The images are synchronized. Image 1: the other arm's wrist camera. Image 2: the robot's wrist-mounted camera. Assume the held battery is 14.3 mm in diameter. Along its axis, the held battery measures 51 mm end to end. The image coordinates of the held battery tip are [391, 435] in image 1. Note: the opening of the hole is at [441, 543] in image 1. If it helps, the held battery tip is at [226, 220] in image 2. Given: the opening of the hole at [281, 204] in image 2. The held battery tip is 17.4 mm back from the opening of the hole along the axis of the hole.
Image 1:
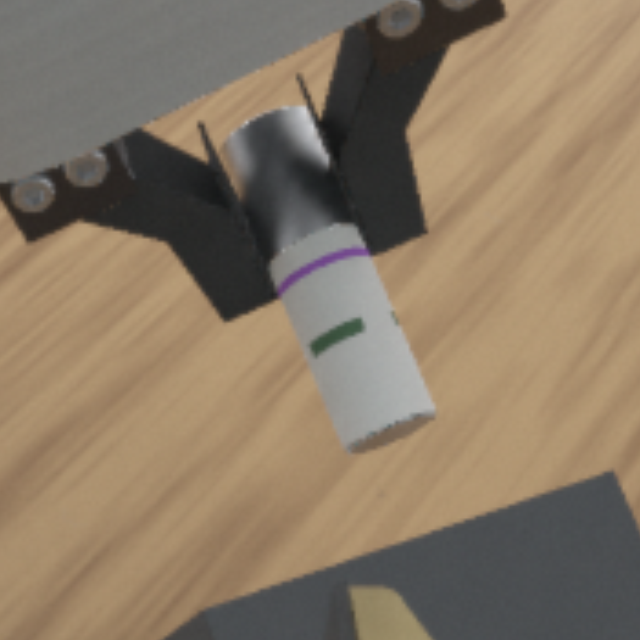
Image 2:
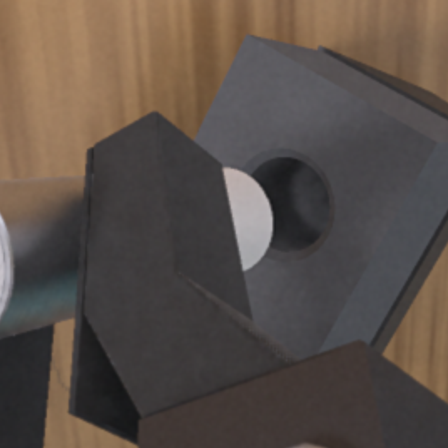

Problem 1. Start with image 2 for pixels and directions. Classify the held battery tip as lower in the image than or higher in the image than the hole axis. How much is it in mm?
1 mm lower
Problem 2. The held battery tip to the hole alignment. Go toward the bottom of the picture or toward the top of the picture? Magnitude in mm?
1 mm up
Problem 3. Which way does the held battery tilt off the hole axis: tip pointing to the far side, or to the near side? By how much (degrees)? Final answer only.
0 degrees
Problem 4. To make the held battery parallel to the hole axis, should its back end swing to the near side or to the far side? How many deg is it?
0 degrees
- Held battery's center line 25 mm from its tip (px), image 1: [326, 281]
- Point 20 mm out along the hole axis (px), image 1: [388, 418]
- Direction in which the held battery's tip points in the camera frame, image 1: [0.36, 0.93, -0.11]
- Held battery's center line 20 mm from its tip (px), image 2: [144, 233]
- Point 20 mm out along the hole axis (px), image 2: [217, 214]
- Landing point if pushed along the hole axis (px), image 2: [280, 211]
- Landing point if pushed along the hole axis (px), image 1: [437, 544]
